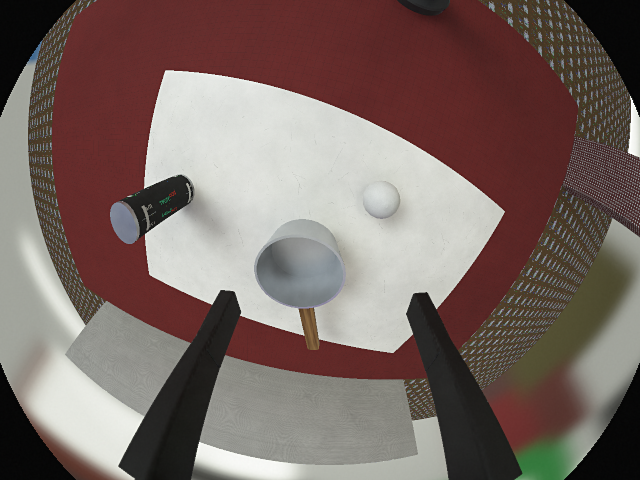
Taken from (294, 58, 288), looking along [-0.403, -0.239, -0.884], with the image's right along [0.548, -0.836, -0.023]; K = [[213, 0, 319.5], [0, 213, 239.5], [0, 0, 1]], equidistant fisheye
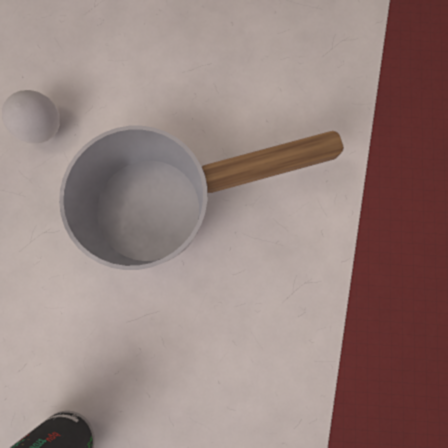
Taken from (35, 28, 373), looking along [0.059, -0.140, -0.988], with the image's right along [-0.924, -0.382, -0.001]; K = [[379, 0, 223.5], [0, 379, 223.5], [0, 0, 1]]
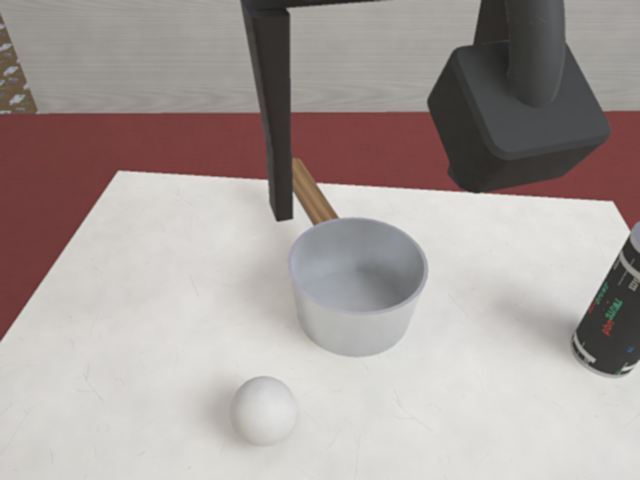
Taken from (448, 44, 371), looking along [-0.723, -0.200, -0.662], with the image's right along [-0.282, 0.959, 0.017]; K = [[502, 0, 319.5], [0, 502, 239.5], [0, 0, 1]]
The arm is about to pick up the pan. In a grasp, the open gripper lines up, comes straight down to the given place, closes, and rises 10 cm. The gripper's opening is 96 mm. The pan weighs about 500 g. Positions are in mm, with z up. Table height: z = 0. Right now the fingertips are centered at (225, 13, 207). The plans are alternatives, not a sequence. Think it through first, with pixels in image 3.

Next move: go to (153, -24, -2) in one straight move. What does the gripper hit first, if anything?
Path of the gripper's tip: (374, 195) to (331, 323)
Height above the table: 207 mm to -2 mm
After 218 mm, a finger hits the pan at (392, 315).
Answer: The pan

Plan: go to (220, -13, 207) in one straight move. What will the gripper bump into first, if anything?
Path of the gripper's tip: (374, 195) to (331, 181)
Height above the table: 207 mm to 207 mm
Nothing is in the way.
Answer: Nothing

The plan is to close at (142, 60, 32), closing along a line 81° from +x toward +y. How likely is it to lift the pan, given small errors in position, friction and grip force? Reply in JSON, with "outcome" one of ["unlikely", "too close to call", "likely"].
Open fingertips: (377, 294) and (483, 332)
Their height above the table: 32 mm
Way in: clear.
The fingers overlap it by 34 mm from their tips.
Width at the pads: 8 mm
Once gripped, the pads press on it about 5° from head-on.
Weight: about 500 g
Center of mass: (351, 285), 64 mm horizontally from the middle of where it's gripped
The pads can hold that.
Answer: {"outcome": "likely"}

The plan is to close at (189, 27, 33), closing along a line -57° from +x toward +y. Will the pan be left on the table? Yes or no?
Open fingertips: (325, 357) and (433, 331)
Their height above the table: 33 mm
Way in: clear.
The fingers overlap it by 32 mm from their tips.
They only catch its edge, so the first finger pushes it aside.
Answer: Yes

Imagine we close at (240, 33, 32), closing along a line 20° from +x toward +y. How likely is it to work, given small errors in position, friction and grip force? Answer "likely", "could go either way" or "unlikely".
Open fingertips: (367, 347) and (387, 464)
Their height above the table: 32 mm
Way in: a finger hits the pan at (364, 315).
Answer: unlikely

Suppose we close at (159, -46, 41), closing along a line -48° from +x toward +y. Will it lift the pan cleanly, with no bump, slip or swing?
Open fingertips: (256, 309) and (355, 276)
Their height above the table: 41 mm
Way in: clear.
The fingers overlap it by 24 mm from their tips.
Width at the pads: 6 mm
Once gripped, the pads press on it head-on.
Weight: about 500 g
Center of mass: (351, 285), 59 mm horizontally from the middle of where it's gripped
The pads can hold that.
Answer: Yes.
